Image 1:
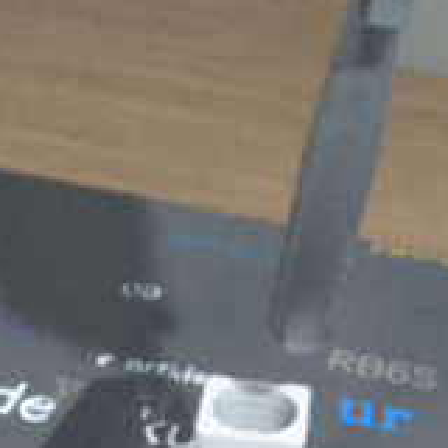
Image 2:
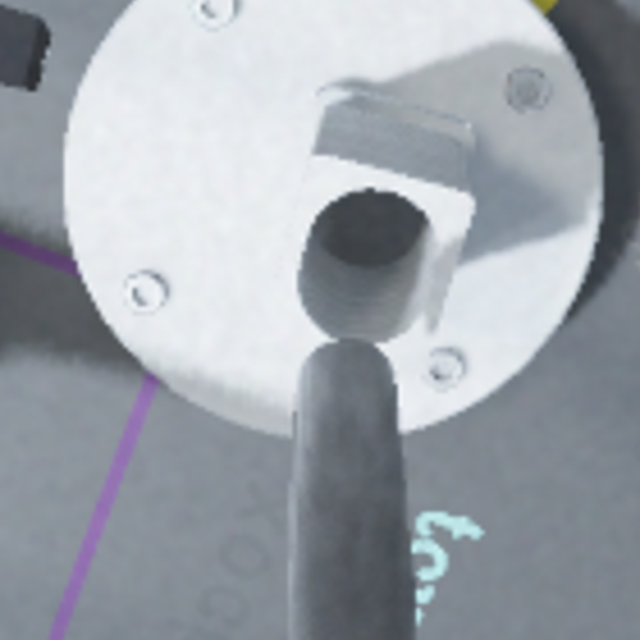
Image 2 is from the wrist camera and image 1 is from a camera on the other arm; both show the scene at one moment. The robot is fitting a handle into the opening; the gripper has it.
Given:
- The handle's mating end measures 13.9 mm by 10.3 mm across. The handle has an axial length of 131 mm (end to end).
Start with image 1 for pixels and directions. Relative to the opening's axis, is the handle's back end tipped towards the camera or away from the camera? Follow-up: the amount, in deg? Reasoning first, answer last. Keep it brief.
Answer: If it were straight, the handle would be seen about 53° from end-on
It's seen about 58° from end-on
Its back end leans 58 - 53 = 5° away from the camera, so its leading end points towards the camera
So: 5 degrees away

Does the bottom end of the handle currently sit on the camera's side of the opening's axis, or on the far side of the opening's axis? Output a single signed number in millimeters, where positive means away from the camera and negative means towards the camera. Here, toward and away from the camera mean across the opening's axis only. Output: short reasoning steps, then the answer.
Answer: Image 1: leading end at [295, 344], opening at [254, 409]
Image 2: leading end at [344, 380], opening at [367, 268]
Let g be the gap along the axis, d the offset away from image 1's camera, and s the offset to the right in image 1
s ≈ 7.4 mm
In image 1 it looks 14.2 mm out along the axis: 0.76 g + 0.65 d - 0.01 s = 14.2
In image 2 it looks -1.9 mm across the axis (right is positive): 0.98 d - 0.18 s = -1.9
Solving: g = 19.3 mm, d = -0.6 mm
So: -0.6

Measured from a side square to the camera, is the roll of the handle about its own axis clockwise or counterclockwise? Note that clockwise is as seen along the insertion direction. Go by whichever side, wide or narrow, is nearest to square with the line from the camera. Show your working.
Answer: Across its leading end, its midline runs from [275, 341] to [314, 347]
Square to the camera, that would run from [276, 339] to [314, 349]
So it's rolled about 11° counterclockwise
So: counterclockwise

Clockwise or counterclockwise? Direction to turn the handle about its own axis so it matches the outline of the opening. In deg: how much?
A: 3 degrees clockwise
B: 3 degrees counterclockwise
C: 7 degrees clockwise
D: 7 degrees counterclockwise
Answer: C

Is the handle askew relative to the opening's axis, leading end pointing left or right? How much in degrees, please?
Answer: 6 degrees left

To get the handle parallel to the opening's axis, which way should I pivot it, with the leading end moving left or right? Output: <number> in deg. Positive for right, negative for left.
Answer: +6
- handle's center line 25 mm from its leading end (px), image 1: [320, 240]
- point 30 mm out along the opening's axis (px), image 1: [263, 297]
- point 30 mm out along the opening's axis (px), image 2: [363, 349]
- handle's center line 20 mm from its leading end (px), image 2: [346, 475]
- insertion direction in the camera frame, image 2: [-0.03, -0.42, 0.91]
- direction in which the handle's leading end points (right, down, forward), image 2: [-0.07, -0.52, 0.85]
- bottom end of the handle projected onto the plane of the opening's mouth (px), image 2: [348, 325]
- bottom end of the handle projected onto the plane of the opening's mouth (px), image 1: [287, 413]
